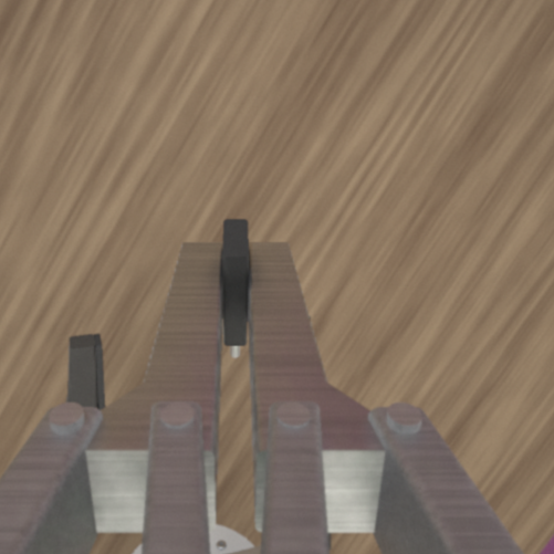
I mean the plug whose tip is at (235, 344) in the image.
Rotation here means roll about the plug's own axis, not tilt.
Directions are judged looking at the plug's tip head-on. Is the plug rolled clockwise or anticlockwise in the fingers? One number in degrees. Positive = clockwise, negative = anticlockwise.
0.0
